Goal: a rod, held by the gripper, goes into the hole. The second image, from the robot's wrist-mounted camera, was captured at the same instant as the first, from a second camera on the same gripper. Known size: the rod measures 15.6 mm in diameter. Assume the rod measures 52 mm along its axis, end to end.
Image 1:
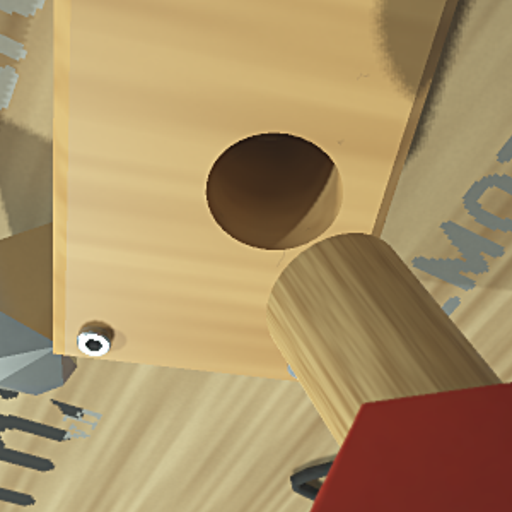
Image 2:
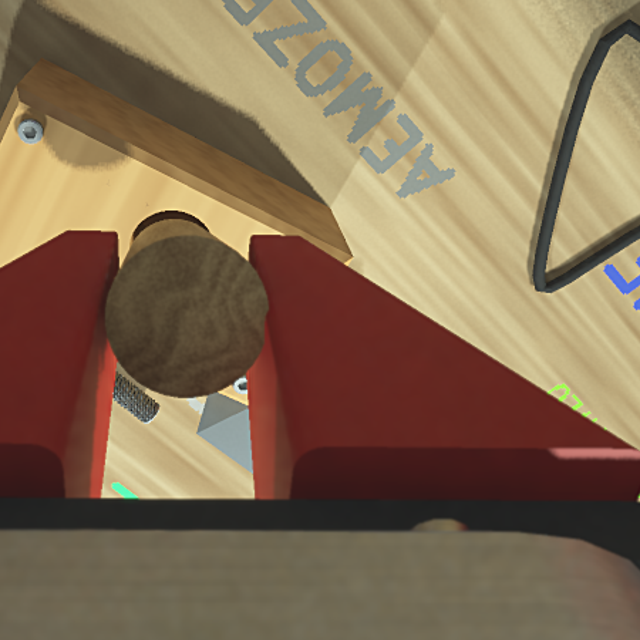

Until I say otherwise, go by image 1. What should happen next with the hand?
Swing the rod's rear end 20° left and 2° to the far side, pivoting on its tip. Shift the rod 5.7 mm left. Then slide it straight in.
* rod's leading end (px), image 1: [335, 299]
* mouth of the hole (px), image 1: [275, 194]
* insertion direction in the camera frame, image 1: [-0.09, -0.79, 0.61]
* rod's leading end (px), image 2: [174, 266]
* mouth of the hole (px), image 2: [171, 250]
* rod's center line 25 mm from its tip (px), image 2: [179, 284]
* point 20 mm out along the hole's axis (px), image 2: [170, 300]
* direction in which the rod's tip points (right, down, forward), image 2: [-0.09, -0.06, 0.99]
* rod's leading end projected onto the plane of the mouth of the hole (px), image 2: [175, 222]
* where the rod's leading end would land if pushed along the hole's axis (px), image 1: [323, 187]
